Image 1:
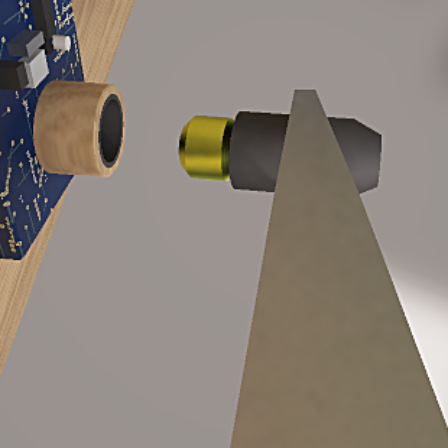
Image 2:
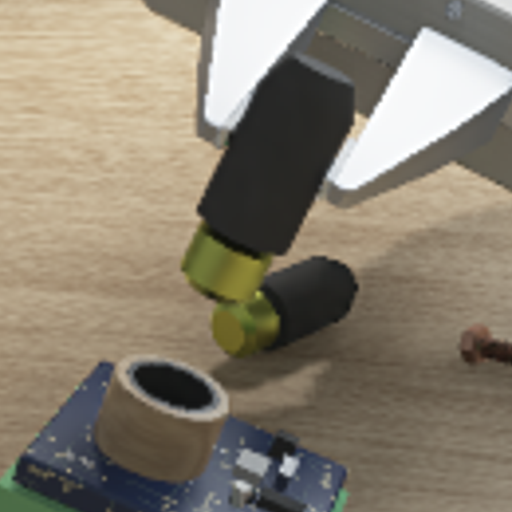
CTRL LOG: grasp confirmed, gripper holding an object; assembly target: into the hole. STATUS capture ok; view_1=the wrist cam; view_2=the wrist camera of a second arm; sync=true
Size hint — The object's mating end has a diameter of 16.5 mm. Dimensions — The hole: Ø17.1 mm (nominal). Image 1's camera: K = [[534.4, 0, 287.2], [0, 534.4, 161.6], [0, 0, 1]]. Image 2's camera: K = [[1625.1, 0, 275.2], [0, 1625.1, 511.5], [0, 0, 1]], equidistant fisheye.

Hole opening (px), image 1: (111, 131)
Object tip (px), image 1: (186, 146)
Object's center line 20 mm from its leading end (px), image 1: (261, 151)
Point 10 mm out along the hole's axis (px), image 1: (149, 133)
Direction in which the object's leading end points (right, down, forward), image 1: [-0.99, -0.08, 0.12]
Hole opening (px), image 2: (173, 386)
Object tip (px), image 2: (211, 290)
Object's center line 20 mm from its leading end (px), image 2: (255, 203)
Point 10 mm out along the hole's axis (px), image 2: (189, 344)
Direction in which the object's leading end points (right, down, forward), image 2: [-0.44, 0.81, 0.39]
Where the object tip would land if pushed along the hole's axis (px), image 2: (178, 378)
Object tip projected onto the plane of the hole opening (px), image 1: (106, 140)
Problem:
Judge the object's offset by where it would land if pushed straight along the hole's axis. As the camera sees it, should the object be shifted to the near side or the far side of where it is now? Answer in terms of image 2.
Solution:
the near side
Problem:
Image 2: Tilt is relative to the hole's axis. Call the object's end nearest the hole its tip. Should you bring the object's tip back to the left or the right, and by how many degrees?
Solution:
The right, 5°
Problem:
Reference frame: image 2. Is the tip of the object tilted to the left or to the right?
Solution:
The tip is tilted to the left.
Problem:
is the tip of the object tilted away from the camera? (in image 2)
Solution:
no
